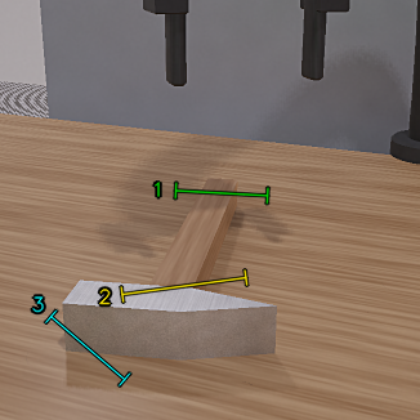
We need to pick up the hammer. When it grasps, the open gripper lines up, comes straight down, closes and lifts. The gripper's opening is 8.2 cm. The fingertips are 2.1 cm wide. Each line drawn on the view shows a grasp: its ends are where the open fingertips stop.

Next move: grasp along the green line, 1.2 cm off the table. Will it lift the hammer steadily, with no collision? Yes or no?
No
